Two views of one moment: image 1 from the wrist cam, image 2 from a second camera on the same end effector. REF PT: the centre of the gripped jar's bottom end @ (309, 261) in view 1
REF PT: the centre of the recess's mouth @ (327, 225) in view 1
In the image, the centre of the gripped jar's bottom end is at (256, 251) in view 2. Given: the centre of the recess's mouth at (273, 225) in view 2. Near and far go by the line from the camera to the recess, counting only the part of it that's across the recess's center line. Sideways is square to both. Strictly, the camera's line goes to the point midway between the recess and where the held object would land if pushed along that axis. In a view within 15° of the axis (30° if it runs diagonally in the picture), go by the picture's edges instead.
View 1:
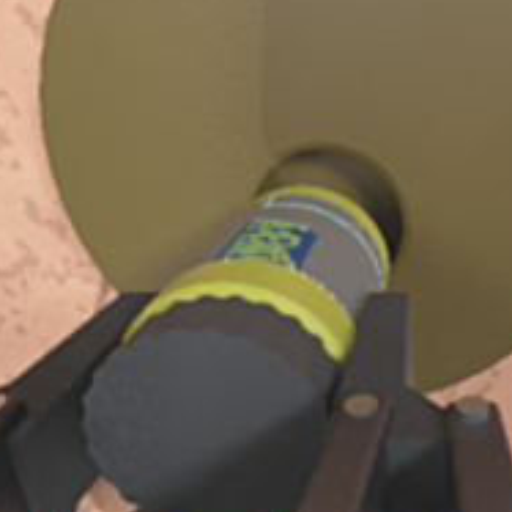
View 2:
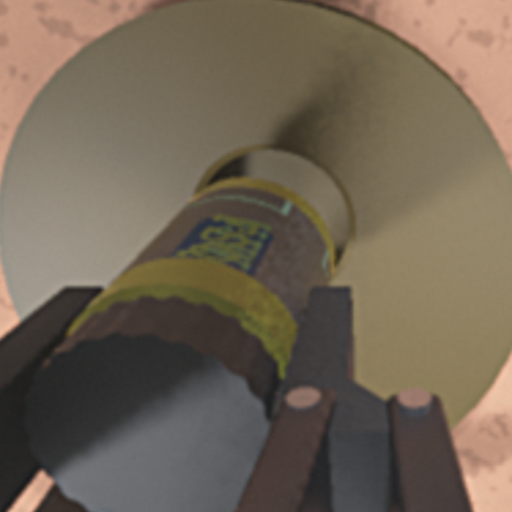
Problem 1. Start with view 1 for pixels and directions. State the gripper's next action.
Shift the gripped jar 1.3 mm closer to the camera. Then guide it straight in.
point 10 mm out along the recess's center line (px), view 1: (320, 237)
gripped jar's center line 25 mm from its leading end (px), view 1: (287, 302)
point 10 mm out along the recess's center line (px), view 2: (267, 238)
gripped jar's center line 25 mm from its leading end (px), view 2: (232, 295)
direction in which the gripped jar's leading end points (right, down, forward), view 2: [0.01, -0.43, 0.90]
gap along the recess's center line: 24.0 mm
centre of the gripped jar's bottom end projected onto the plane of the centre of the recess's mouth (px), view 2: (273, 220)
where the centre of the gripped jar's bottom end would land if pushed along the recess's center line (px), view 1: (327, 230)
